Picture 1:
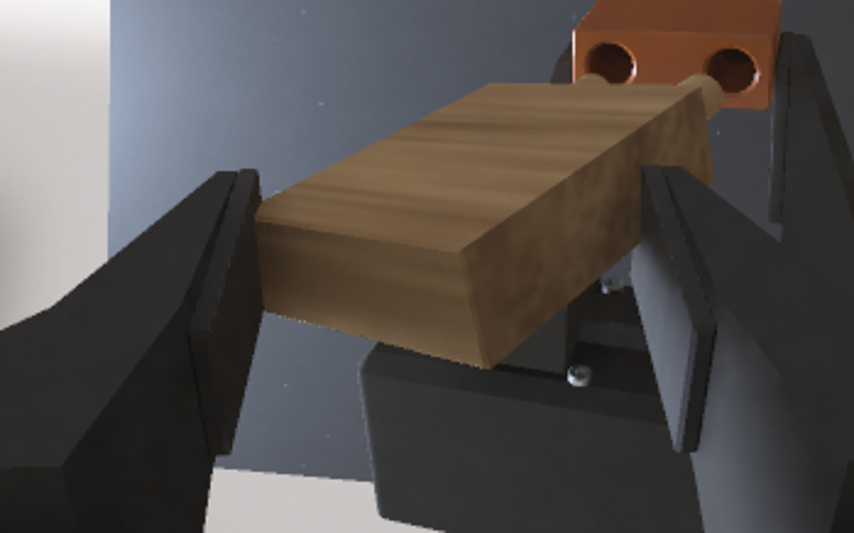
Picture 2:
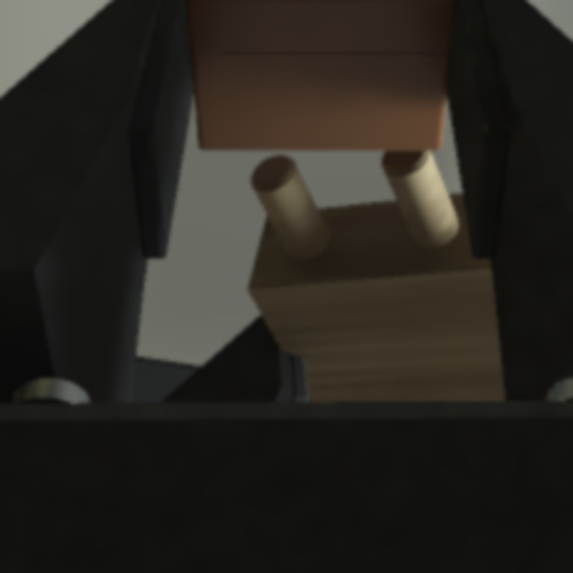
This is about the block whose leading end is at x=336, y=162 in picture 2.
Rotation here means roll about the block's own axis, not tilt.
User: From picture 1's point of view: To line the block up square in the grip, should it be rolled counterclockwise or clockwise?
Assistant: Clockwise
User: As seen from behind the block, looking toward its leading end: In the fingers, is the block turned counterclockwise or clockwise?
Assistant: Counterclockwise
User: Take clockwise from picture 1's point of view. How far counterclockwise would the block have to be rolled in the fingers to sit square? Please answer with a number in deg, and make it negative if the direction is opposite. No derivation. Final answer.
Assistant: -14
